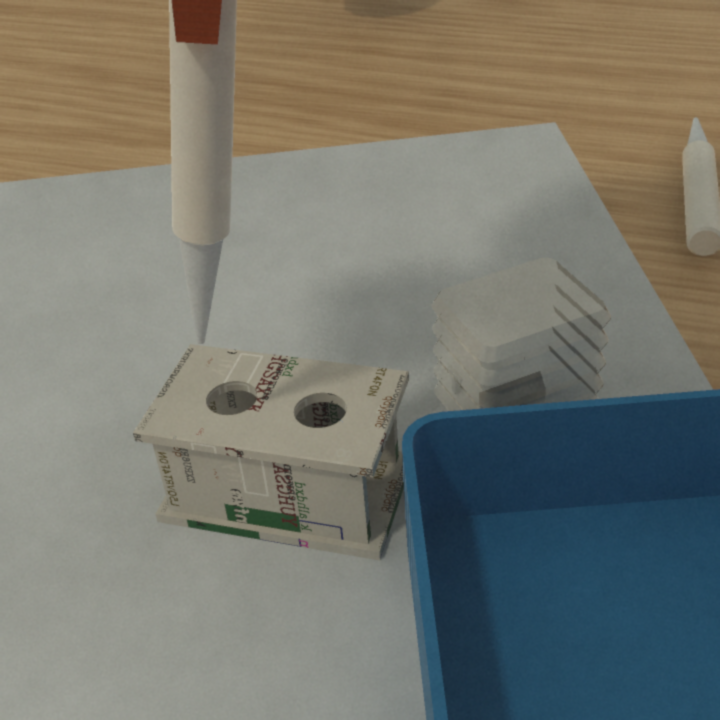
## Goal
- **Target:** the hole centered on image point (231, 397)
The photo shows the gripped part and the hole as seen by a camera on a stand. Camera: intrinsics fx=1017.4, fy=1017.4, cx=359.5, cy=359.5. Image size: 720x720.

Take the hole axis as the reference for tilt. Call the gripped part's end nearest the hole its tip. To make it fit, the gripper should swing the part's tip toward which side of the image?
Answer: Right
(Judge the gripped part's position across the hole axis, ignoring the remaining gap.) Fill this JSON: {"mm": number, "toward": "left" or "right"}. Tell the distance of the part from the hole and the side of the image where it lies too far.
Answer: {"mm": 4.8, "toward": "left"}
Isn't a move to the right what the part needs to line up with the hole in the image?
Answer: Yes
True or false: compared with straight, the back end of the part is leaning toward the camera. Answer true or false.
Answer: true
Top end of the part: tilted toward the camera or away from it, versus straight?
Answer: Toward
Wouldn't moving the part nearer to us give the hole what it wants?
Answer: No
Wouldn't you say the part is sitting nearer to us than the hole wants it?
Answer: Yes
